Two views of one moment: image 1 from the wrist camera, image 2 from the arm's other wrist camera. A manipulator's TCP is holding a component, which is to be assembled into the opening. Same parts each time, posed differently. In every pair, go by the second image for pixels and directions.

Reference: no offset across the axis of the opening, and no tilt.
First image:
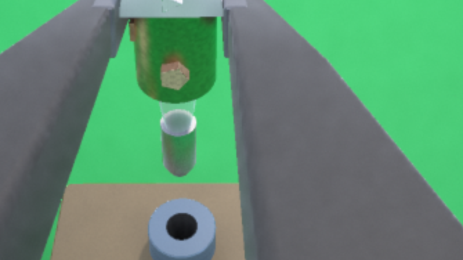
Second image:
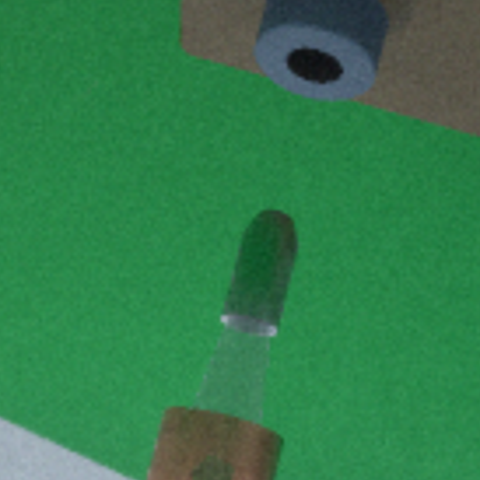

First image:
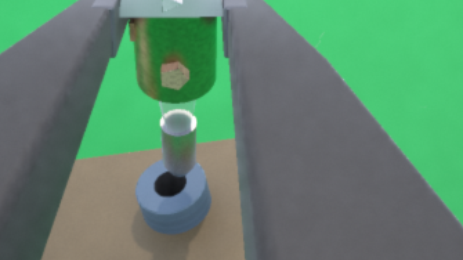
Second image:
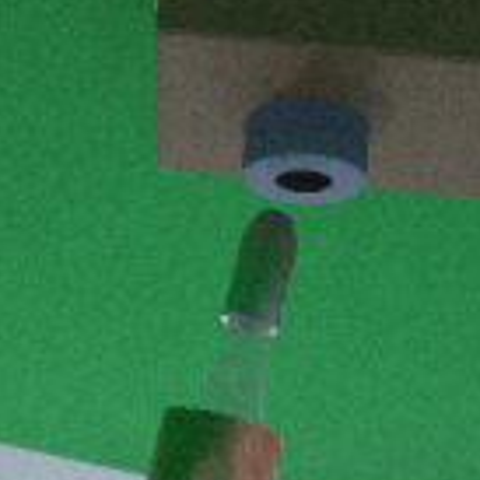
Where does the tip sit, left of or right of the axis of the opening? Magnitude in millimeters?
4 mm left

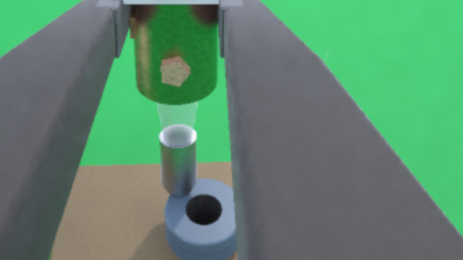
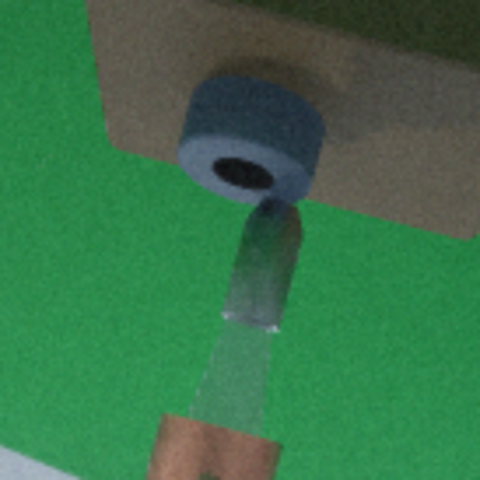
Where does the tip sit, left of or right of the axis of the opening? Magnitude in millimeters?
7 mm right

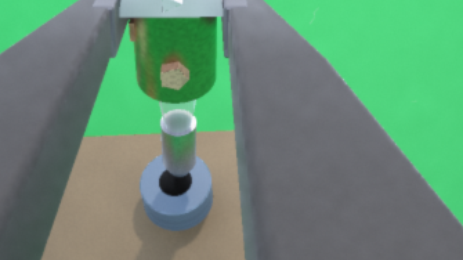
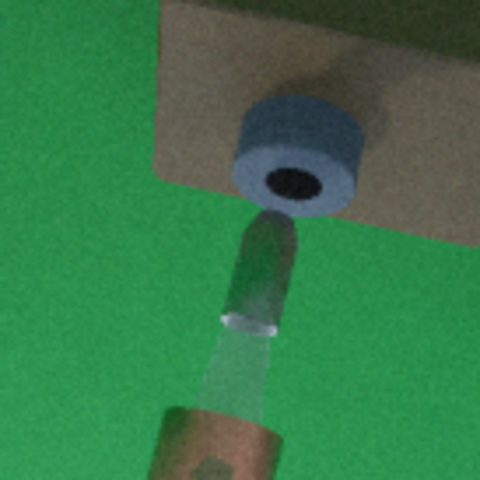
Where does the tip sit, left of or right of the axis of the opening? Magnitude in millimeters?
2 mm left

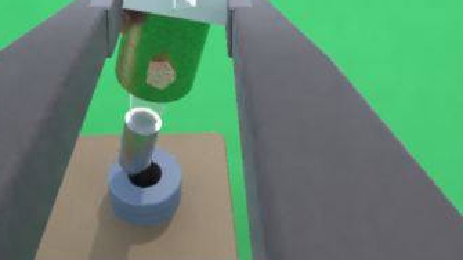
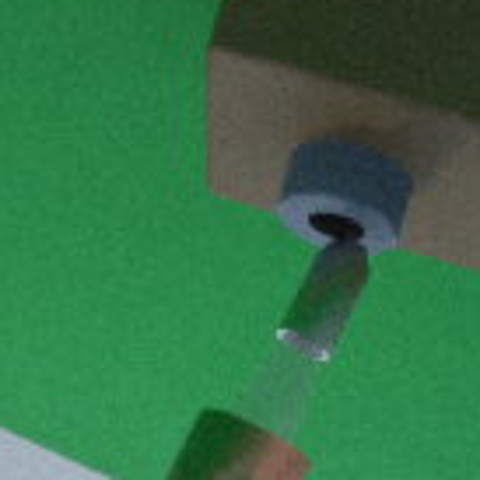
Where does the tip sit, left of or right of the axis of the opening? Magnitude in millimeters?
4 mm right

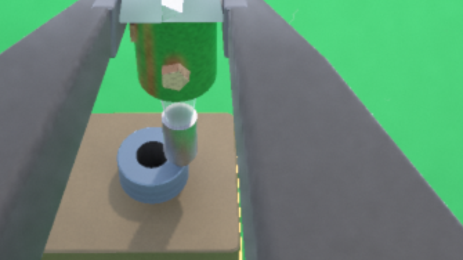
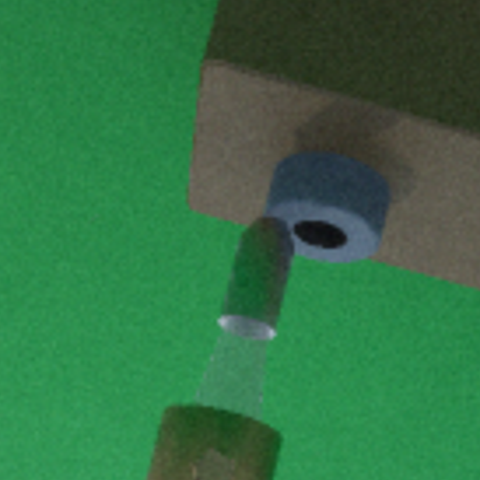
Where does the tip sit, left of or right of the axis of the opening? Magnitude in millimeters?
9 mm left
